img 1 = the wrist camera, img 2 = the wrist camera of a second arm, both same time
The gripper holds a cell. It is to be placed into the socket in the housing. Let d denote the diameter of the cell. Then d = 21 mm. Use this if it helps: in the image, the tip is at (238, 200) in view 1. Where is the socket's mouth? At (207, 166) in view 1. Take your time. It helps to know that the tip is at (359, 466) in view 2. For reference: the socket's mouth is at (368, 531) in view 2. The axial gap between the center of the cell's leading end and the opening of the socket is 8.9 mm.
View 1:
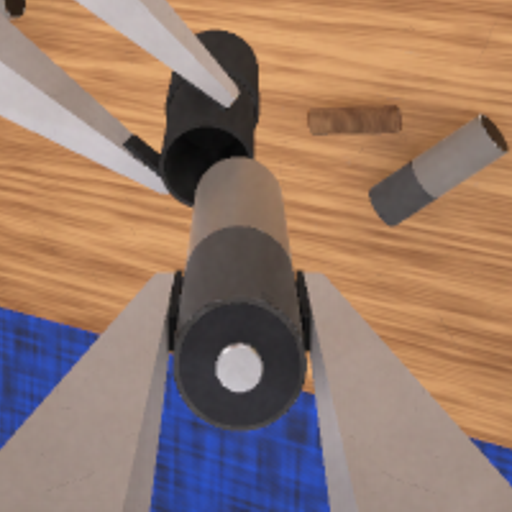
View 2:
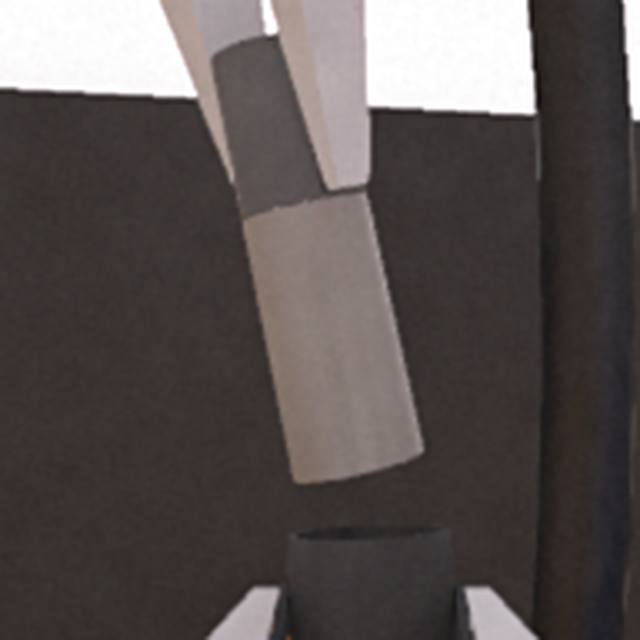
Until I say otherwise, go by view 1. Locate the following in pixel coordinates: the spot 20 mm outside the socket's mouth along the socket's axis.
(203, 212)
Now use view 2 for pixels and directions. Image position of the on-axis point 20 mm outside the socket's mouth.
(363, 393)
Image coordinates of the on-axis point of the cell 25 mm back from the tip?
(326, 310)
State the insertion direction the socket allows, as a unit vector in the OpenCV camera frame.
[0.04, 0.96, -0.28]
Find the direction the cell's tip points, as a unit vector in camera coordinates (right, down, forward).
[0.22, 0.96, -0.18]
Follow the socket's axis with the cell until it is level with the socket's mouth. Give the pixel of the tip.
(361, 526)
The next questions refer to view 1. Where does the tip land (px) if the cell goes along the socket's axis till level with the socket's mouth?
(239, 180)
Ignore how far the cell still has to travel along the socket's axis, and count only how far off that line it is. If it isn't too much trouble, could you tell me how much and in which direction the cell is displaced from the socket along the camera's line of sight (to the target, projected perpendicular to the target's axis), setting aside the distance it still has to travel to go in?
3.3 mm away from the camera
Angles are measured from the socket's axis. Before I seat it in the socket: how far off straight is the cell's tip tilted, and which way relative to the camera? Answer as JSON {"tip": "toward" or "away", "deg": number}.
{"tip": "away", "deg": 12}
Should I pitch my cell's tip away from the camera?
No.
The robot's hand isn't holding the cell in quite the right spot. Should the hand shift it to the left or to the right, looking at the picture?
It should shift it to the left.
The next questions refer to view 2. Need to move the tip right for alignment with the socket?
Yes
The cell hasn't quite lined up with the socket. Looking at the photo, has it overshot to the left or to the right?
It has overshot to the left.
